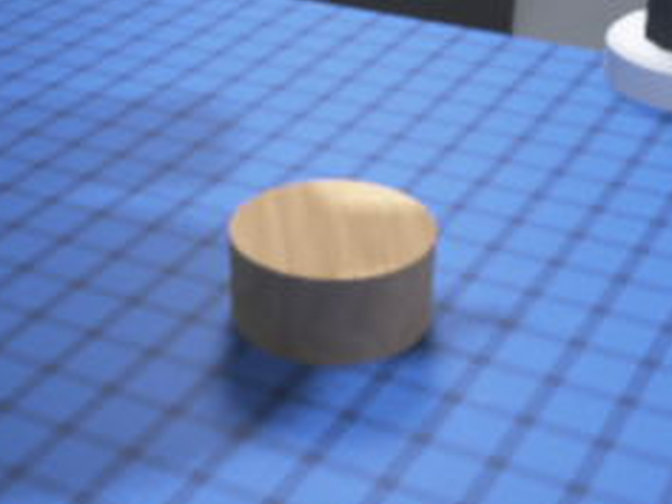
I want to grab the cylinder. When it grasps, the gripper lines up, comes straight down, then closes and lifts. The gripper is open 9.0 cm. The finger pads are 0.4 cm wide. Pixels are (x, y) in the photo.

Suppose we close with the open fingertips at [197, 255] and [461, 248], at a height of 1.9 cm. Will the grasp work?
Yes.
